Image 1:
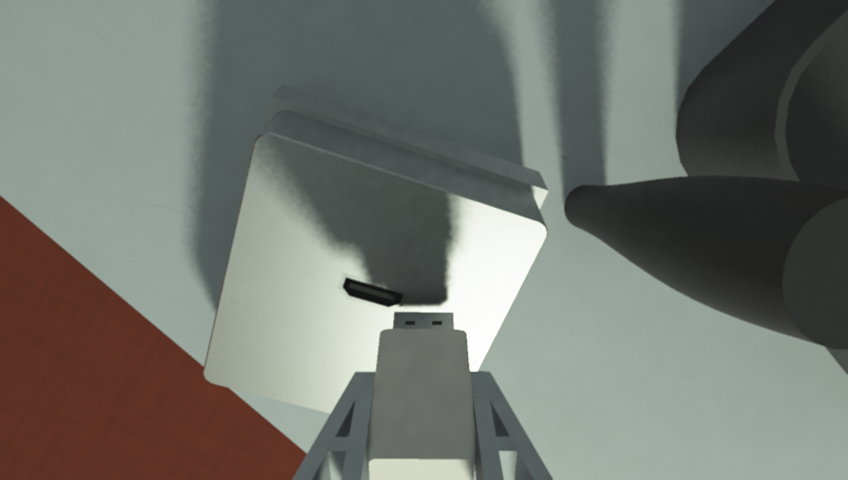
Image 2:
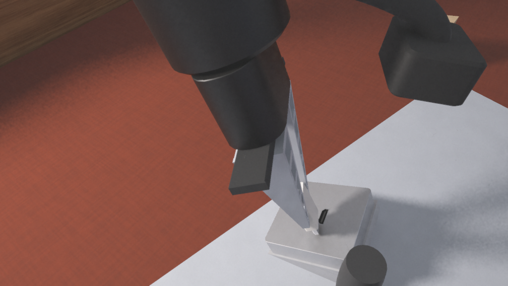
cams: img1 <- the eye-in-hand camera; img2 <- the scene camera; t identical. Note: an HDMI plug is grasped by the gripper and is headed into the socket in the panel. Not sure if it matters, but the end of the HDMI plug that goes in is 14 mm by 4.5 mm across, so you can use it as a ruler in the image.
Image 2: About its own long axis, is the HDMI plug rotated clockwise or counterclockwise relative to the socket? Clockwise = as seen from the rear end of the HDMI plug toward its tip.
Counterclockwise
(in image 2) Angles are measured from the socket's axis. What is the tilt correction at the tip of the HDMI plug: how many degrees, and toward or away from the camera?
2° away from the camera
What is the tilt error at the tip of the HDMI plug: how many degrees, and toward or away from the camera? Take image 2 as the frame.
2° toward the camera
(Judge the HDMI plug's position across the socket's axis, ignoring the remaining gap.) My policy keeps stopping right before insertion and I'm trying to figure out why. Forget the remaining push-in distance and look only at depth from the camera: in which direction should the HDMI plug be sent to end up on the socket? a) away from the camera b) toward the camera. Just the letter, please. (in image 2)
a
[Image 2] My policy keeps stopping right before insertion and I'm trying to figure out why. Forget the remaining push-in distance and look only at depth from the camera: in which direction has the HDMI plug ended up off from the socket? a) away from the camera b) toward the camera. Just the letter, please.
b
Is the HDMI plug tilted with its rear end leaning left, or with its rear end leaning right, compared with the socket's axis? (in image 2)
Left
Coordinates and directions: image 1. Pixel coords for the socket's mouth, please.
[372, 293]
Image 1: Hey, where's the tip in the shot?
[423, 318]
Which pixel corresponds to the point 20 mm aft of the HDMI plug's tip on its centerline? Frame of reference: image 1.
[422, 380]
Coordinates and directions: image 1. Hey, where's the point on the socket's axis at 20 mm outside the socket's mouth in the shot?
[364, 347]
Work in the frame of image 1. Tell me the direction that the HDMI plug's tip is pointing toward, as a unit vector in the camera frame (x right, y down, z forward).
[0.01, -0.53, 0.85]
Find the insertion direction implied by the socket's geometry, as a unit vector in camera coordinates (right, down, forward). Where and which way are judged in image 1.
[0.00, -0.47, 0.88]
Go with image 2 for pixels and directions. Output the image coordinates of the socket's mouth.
[323, 216]
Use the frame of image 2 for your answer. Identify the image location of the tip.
[316, 227]
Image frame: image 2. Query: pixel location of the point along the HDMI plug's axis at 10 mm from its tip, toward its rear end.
[311, 219]
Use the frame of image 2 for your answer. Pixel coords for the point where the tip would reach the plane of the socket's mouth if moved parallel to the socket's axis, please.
[317, 229]
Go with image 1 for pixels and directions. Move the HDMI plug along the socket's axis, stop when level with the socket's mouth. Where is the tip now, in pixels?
[423, 310]
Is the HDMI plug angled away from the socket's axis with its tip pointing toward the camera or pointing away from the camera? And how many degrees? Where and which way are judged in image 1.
Toward, 4 degrees
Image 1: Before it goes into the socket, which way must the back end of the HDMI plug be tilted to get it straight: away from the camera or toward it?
The back end must be tilted 4° toward the camera.
